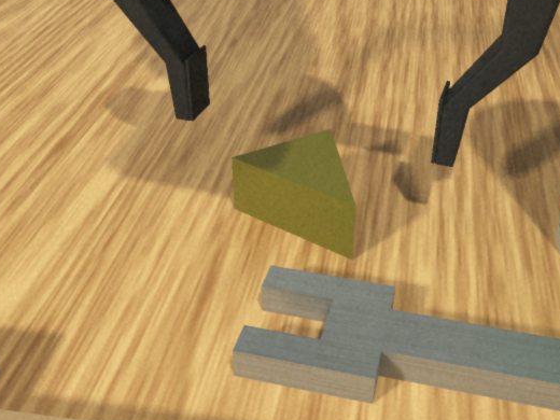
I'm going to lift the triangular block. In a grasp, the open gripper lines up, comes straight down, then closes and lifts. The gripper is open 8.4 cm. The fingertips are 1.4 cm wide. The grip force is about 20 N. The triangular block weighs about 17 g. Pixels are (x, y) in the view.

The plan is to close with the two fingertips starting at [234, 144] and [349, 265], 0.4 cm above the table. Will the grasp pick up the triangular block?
Yes.
